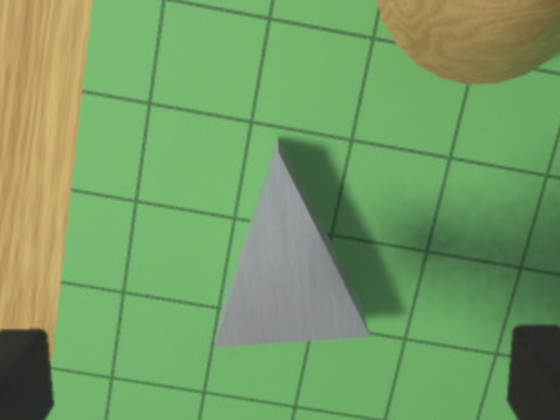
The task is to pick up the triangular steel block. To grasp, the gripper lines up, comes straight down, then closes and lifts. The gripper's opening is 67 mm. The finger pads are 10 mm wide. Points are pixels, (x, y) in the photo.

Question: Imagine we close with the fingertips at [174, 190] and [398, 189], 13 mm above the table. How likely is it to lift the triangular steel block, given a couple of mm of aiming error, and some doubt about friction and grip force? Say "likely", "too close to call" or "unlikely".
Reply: likely
